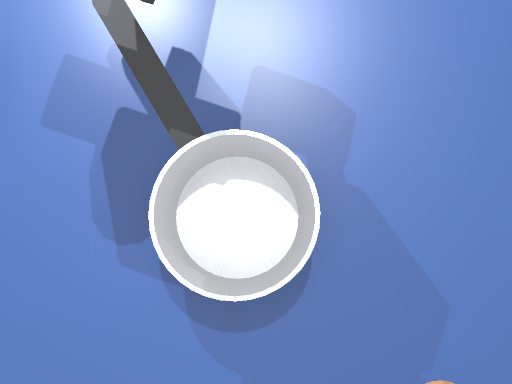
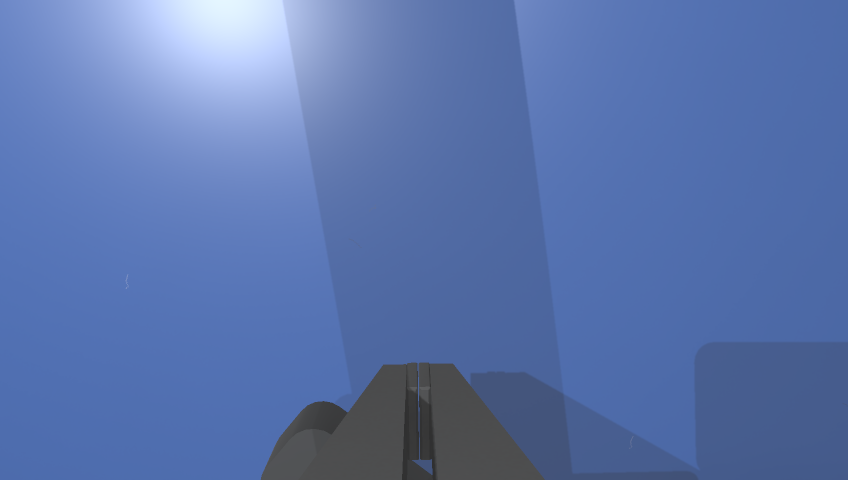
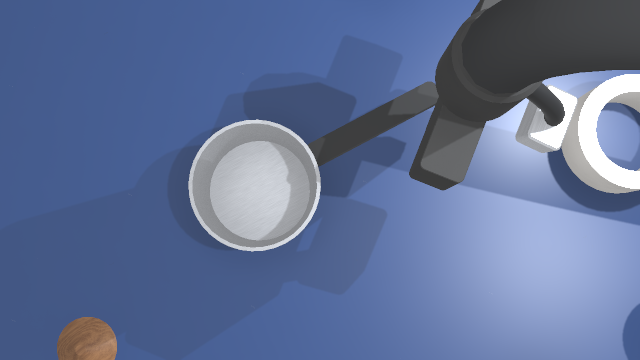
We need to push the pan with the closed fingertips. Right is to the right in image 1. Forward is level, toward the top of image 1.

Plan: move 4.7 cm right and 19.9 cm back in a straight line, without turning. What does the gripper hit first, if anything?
The pan
